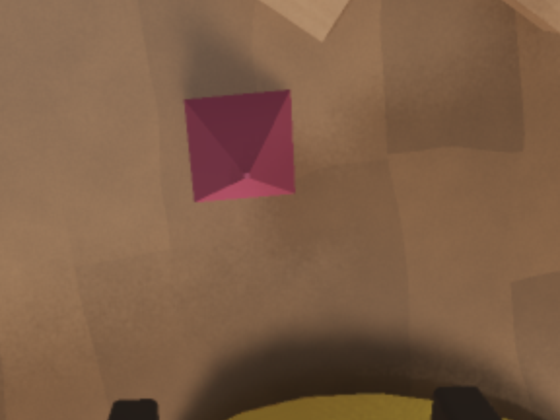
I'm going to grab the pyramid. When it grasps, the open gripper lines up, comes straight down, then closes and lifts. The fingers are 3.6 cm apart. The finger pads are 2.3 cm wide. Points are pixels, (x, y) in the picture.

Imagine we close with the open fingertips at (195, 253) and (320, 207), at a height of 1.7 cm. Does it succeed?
No.
